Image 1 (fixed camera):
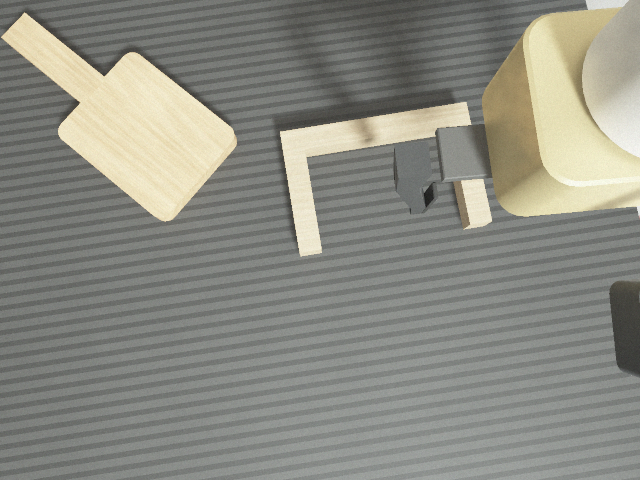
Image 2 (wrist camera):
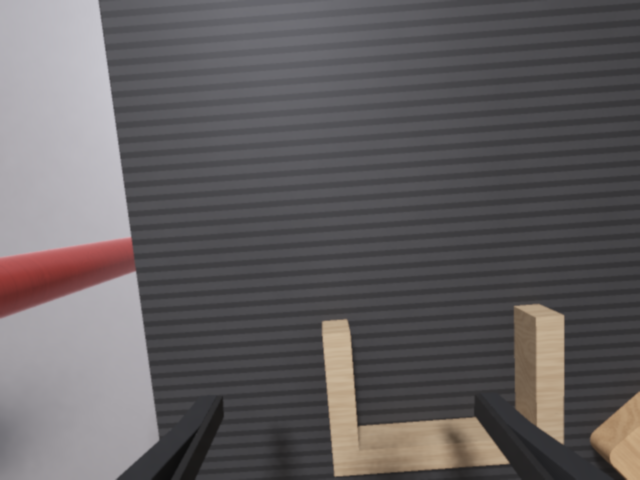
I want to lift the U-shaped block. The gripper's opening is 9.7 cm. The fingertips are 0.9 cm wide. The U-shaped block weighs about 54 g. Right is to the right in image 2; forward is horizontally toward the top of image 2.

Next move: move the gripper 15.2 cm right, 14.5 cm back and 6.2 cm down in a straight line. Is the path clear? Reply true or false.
true
